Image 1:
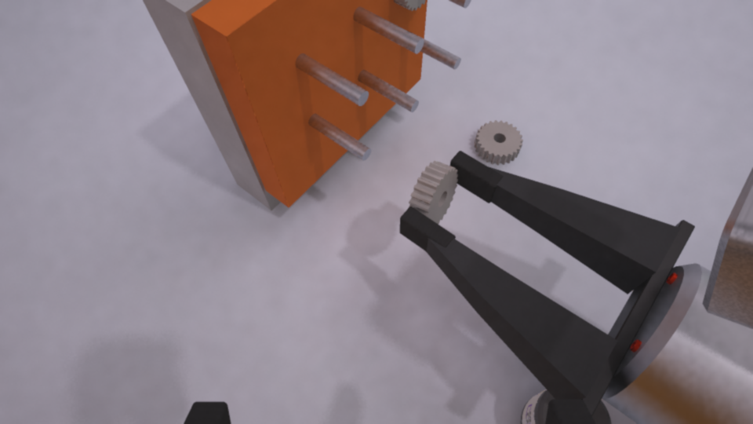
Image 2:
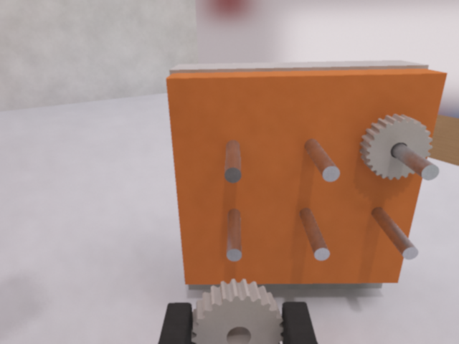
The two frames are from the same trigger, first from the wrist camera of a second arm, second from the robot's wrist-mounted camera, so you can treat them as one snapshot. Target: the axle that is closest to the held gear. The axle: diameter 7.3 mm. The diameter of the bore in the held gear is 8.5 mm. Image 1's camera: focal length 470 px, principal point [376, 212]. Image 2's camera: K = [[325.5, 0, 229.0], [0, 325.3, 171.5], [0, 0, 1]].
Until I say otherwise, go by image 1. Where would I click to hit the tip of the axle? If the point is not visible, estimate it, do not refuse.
[366, 154]
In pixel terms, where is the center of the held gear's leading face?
[424, 191]
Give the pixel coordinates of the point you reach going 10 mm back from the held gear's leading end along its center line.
[442, 199]
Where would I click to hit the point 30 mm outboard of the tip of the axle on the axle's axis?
[413, 184]
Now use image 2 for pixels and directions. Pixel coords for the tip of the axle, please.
[234, 255]
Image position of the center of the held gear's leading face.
[235, 317]
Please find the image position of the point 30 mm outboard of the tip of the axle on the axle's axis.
[234, 303]
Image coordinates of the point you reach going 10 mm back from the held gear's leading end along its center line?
[238, 336]
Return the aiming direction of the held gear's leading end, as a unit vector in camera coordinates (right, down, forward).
[-0.09, -0.24, 0.97]
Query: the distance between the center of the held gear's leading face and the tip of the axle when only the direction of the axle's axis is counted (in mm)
37
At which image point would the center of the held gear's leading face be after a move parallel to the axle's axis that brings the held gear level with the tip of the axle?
[235, 255]
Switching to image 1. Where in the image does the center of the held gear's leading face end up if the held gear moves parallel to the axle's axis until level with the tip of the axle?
[367, 154]
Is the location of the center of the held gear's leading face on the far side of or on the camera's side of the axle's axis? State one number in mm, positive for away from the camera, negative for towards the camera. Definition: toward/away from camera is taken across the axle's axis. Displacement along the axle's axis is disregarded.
0
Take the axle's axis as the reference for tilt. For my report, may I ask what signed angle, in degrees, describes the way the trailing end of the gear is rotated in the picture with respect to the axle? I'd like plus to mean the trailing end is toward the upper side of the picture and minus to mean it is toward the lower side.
+10°
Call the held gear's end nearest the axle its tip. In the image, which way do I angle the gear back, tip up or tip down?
Tip up
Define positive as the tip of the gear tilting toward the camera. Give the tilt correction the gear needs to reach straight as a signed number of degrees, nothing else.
5
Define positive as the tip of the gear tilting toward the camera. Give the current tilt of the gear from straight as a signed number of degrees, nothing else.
-5
